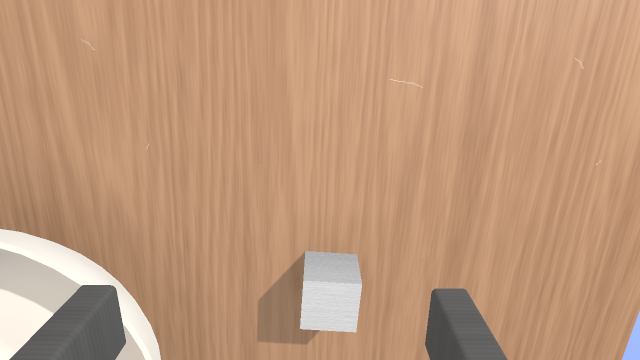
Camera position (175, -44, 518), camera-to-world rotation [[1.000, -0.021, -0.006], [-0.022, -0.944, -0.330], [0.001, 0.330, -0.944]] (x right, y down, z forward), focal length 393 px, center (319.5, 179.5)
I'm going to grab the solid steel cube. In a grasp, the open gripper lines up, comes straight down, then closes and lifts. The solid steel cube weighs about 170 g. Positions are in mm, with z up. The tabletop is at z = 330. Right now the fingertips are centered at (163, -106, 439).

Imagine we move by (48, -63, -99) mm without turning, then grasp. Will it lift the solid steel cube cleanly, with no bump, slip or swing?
No

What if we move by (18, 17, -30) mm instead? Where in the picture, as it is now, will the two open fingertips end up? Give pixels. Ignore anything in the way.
(218, 201) and (463, 204)

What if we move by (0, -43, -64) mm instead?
(211, 301) and (382, 303)
